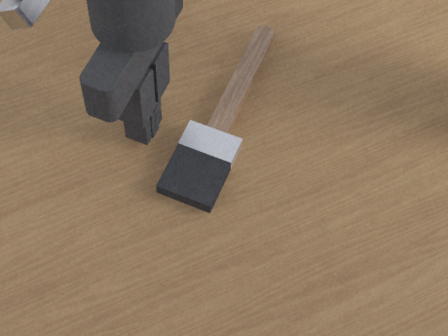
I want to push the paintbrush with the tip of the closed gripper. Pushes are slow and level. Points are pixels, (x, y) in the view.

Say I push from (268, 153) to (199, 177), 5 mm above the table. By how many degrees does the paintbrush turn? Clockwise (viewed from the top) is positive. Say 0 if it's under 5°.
15

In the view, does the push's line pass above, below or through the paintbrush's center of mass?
Below it

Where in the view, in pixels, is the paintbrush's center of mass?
(218, 129)

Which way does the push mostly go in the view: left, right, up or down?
left
